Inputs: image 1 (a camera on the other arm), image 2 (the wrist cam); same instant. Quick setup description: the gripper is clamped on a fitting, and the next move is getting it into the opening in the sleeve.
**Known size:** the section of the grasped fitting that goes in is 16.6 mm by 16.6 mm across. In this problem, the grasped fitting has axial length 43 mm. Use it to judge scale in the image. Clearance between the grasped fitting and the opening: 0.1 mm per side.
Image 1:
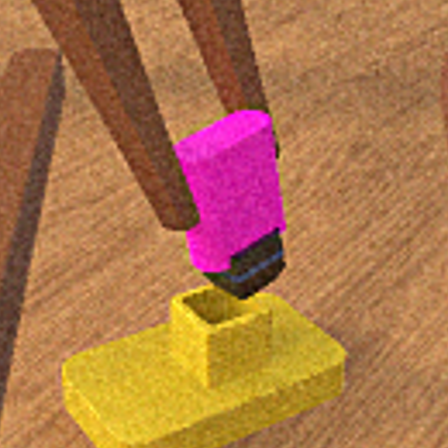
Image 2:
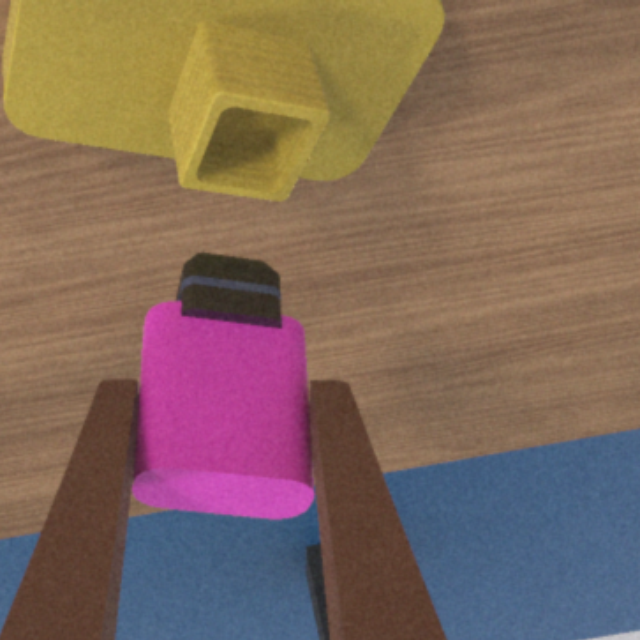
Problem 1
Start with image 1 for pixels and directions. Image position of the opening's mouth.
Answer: [220, 303]

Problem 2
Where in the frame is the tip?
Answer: [245, 279]

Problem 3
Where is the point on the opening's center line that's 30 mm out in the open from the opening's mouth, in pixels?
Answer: [220, 206]

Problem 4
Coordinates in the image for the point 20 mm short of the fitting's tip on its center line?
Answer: [234, 214]

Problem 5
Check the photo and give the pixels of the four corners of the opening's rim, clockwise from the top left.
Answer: [178, 298], [229, 281], [263, 308], [210, 327]

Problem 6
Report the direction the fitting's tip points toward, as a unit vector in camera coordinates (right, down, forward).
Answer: [0.14, 0.89, 0.44]

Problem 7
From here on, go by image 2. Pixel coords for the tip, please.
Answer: [224, 282]

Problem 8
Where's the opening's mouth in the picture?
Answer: [253, 152]

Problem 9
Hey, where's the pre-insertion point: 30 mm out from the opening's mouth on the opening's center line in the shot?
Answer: [285, 288]

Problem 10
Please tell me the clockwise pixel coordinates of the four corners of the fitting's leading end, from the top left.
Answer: [194, 250], [269, 261], [252, 311], [182, 301]

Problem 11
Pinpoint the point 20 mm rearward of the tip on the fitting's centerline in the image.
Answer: [224, 373]

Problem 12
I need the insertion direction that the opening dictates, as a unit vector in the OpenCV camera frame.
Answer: [-0.14, -0.86, 0.49]

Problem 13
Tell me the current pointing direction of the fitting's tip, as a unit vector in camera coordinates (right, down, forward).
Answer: [0.01, -0.83, 0.56]

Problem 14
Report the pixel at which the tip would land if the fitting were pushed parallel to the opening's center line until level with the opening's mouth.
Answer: [211, 214]

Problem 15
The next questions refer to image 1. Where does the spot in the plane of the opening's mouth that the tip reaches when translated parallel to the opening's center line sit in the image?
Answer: [244, 333]

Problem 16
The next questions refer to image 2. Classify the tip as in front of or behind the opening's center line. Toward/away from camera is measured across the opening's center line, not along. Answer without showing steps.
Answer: behind

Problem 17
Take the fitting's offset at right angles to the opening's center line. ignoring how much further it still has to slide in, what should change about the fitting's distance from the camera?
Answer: make it closer

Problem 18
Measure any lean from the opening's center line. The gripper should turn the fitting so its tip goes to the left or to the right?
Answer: So the tip goes to the left.

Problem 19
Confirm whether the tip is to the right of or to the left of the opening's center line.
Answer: left

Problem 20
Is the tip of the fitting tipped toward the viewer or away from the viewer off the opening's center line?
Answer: away

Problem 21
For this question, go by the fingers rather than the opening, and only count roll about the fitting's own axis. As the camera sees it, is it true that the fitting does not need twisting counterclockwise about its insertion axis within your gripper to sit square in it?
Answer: No

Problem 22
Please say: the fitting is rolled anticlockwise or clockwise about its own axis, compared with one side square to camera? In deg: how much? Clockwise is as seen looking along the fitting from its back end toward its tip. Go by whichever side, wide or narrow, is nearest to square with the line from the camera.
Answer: 11 degrees clockwise

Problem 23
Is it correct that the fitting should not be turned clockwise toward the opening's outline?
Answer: No

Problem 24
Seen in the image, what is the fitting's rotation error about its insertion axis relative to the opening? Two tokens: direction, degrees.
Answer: anticlockwise 8
